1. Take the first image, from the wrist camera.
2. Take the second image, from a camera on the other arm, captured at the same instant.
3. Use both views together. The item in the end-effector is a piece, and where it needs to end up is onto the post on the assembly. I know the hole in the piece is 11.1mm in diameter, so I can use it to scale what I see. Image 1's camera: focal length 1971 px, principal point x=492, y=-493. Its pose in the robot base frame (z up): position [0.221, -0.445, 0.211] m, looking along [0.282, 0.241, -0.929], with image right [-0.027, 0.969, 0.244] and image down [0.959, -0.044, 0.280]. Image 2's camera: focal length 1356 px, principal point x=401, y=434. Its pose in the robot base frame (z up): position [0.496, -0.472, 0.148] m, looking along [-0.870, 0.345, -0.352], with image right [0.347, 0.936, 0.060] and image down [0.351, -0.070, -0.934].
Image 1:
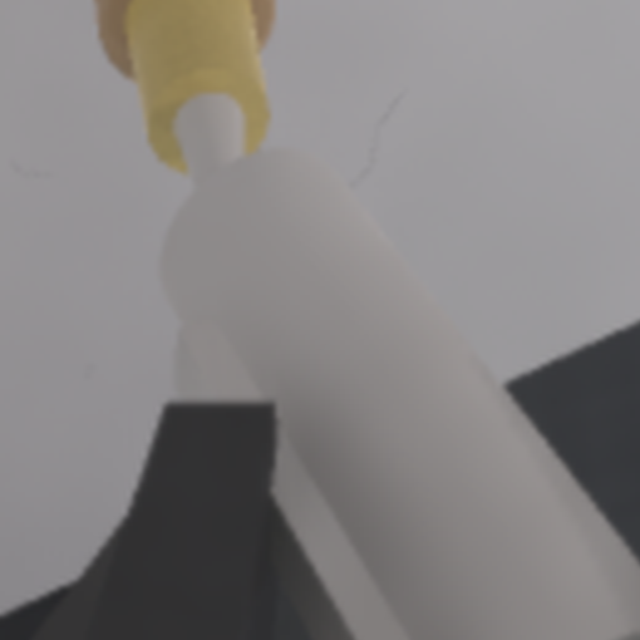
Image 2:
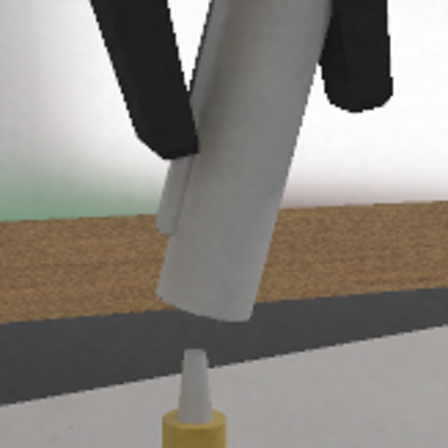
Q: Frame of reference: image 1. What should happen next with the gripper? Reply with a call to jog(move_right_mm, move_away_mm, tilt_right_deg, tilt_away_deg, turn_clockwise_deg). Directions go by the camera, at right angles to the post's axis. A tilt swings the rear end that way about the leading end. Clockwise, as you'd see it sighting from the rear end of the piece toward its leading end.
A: jog(-1.6, 1.2, -14, -1, 0)
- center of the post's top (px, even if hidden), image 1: x=224, y=203
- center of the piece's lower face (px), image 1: x=255, y=238
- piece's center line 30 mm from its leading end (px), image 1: x=454, y=534
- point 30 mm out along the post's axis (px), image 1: x=285, y=517
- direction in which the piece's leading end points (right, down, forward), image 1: [-0.47, -0.24, 0.85]
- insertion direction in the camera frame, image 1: [-0.24, -0.28, 0.93]
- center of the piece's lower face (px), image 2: x=202, y=306
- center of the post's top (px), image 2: x=195, y=352
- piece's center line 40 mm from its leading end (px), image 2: x=274, y=31
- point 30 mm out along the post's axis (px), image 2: x=196, y=144
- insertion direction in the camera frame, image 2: [-0.06, 0.93, 0.35]
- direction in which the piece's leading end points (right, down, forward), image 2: [-0.28, 0.93, 0.24]
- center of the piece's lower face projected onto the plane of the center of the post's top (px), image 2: x=202, y=348
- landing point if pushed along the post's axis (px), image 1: x=243, y=183
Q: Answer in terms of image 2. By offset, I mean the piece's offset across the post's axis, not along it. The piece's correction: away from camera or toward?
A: Toward the camera.
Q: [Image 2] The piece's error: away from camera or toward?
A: Away from the camera.
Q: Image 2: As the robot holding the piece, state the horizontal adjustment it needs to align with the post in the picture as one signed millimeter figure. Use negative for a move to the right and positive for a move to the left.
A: +1 mm
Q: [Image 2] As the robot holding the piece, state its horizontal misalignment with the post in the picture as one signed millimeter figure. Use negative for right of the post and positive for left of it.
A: -1 mm
